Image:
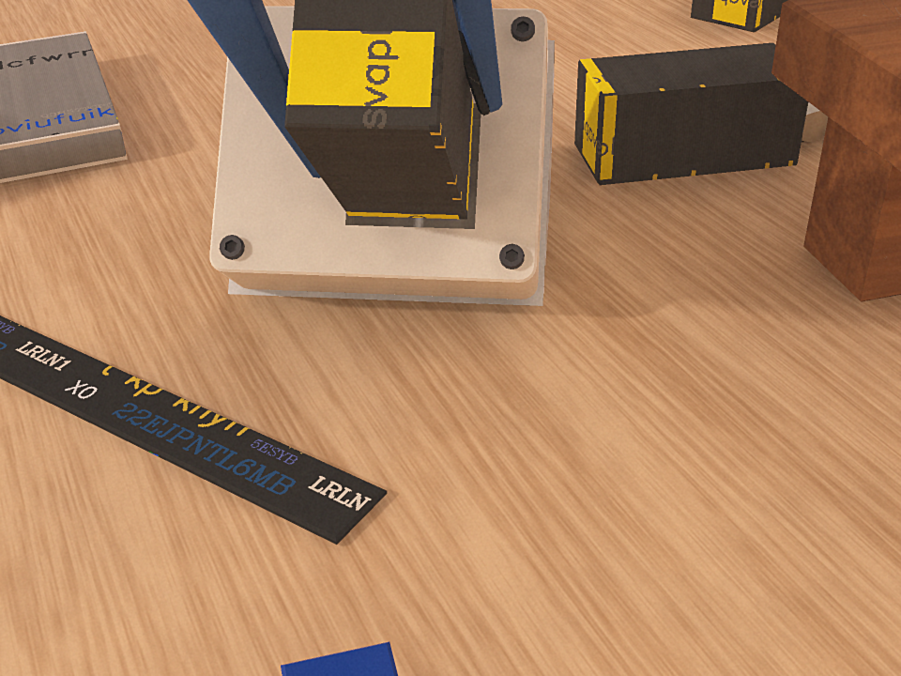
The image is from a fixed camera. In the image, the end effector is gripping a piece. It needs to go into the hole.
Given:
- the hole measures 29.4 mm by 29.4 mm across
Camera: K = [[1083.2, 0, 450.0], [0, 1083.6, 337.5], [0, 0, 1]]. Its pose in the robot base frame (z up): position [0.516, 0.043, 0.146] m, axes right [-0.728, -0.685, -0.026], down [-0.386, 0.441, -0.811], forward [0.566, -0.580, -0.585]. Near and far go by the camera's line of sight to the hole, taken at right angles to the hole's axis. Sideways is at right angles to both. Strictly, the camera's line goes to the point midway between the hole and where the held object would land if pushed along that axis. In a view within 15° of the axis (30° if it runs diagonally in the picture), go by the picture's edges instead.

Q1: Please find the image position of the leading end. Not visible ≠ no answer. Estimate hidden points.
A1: [411, 160]

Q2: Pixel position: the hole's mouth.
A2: [413, 164]

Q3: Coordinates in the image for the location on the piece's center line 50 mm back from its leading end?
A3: [375, 74]

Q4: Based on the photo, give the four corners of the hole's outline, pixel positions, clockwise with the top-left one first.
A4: [354, 100], [481, 103], [474, 229], [345, 225]

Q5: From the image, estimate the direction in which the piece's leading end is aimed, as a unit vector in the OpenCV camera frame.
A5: [0.10, 0.15, 0.98]

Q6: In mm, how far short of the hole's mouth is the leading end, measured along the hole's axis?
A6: 0.2 mm

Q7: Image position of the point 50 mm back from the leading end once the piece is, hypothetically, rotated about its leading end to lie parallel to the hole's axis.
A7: [375, 74]

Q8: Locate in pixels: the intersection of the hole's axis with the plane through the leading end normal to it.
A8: [413, 163]

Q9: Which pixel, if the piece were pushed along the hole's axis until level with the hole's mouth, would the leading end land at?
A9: [411, 160]

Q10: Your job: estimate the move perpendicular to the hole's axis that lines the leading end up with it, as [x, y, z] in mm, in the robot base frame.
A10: [-0.7, 0.1, -0.5]

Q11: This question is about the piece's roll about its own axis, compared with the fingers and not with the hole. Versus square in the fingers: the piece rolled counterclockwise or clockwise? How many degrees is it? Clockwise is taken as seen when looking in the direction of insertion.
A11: Clockwise, 23°

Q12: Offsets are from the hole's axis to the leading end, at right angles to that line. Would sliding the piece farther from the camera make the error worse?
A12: Yes

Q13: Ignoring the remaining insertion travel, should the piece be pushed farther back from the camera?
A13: No.

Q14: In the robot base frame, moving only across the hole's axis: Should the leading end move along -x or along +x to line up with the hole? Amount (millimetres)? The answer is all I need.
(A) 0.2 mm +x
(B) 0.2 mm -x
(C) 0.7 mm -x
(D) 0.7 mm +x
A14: C

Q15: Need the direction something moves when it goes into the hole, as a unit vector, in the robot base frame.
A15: [0.43, -0.57, -0.70]

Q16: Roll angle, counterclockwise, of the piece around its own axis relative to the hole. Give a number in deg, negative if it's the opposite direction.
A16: 0

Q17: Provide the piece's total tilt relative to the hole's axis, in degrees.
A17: 0°
